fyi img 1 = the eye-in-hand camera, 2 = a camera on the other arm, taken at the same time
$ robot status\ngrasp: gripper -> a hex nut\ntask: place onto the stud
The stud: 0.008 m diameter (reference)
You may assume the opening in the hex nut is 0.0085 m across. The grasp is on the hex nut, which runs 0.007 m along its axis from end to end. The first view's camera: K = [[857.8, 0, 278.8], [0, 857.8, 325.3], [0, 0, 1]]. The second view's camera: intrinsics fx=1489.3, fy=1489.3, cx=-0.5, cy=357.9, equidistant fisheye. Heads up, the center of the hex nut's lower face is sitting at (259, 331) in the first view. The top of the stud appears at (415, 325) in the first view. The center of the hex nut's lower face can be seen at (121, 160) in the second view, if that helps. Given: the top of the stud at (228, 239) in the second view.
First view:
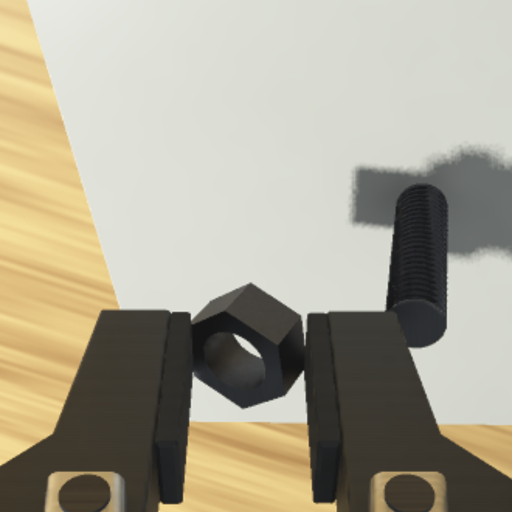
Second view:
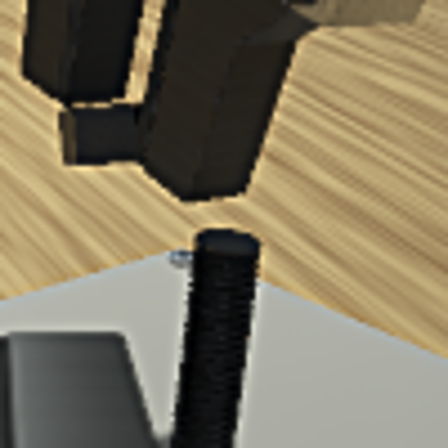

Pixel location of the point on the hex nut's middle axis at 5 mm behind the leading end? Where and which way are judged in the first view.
(241, 353)

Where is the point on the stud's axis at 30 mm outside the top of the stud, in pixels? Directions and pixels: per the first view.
(404, 508)

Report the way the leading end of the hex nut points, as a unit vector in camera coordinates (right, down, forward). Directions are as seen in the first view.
[0.44, -0.54, 0.72]

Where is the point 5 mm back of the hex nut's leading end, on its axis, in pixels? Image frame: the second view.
(117, 119)

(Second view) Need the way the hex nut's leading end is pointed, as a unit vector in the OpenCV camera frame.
[0.10, 0.98, 0.18]

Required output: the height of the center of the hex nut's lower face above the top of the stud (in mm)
3.5

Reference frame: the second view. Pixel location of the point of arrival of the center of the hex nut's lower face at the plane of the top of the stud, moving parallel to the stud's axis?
(118, 188)

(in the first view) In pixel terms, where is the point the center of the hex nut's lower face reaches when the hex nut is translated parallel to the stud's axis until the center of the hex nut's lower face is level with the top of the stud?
(264, 314)

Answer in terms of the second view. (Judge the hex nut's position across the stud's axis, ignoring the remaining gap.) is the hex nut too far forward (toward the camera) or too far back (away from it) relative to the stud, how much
too far back, 14.0 mm

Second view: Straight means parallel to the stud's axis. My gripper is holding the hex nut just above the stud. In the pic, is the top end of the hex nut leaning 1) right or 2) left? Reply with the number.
2

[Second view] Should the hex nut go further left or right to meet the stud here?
right

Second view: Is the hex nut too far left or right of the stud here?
left

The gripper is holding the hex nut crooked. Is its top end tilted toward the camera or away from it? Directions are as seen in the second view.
away

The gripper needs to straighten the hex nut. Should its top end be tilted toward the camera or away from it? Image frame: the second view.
toward

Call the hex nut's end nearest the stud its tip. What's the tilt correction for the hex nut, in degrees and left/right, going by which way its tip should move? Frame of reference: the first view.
17° left

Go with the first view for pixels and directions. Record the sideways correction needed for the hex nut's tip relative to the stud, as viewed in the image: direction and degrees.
Left, 17°
